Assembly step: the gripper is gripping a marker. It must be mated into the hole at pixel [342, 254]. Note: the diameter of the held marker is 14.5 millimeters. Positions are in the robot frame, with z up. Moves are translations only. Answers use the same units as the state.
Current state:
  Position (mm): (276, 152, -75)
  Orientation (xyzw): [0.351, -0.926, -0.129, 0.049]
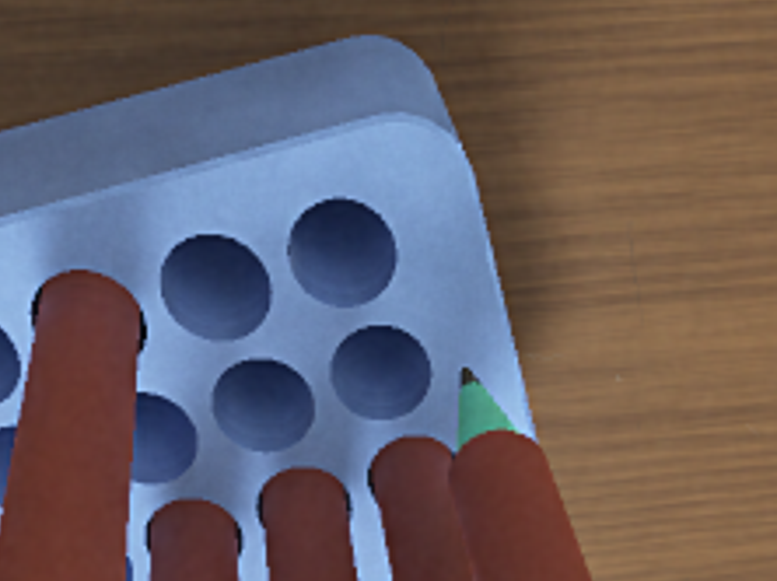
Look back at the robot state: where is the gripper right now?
(276, 152, -75)
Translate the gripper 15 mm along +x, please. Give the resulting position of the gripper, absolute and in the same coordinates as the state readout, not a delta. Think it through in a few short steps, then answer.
Now at (276, 152, -75)
Move by (15, 0, 0)
x: 276 + 15 = 291
y: 152 + 0 = 152
z: -75 + 0 = -75
Final answer: (291, 152, -75)
